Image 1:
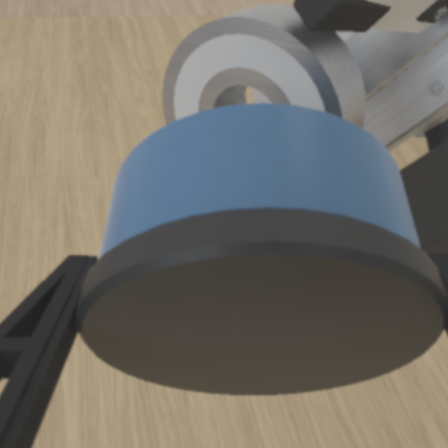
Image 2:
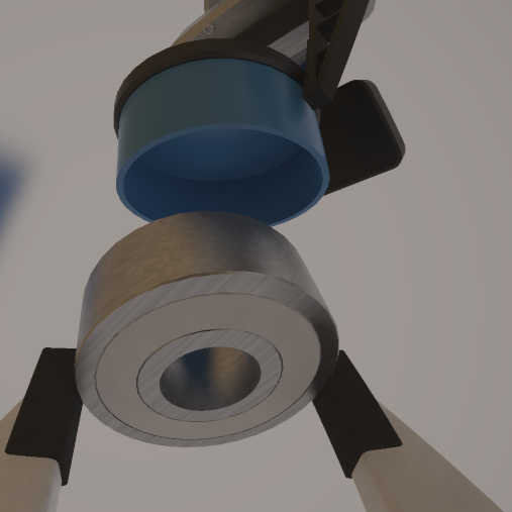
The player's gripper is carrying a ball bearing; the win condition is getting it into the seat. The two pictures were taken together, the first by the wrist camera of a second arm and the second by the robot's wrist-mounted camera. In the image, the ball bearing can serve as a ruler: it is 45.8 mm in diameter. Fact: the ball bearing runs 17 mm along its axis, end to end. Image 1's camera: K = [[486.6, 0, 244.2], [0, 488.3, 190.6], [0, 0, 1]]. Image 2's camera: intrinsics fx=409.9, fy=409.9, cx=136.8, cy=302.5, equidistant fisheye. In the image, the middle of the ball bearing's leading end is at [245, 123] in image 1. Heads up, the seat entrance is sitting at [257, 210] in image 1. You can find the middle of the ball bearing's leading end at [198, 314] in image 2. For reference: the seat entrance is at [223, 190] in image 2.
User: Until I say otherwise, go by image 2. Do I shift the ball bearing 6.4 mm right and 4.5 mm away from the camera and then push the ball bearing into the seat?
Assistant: Not yet. Tilt the ball bearing's tail end 8° left and 34° away from the camera, pivoting on its leading end. Then make that move, and guide it straight in.
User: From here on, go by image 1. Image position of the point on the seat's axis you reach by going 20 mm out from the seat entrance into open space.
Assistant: [254, 129]
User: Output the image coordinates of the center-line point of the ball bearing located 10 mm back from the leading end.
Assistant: [264, 108]
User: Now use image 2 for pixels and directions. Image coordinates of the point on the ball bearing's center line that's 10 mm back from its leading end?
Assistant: [205, 351]
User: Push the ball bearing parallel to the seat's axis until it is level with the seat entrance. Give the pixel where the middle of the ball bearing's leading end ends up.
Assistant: [194, 182]
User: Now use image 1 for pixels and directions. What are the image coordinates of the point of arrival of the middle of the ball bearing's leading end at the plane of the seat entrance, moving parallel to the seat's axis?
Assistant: [247, 234]
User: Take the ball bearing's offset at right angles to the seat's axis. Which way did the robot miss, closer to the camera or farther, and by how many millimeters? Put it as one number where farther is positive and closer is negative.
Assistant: +7.6 mm
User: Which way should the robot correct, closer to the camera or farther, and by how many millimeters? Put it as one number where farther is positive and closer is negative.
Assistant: -7.6 mm
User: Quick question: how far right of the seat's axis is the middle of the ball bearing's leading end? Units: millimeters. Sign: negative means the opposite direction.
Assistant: -2.0
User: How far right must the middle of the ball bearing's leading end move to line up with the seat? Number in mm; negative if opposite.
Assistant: +2.0
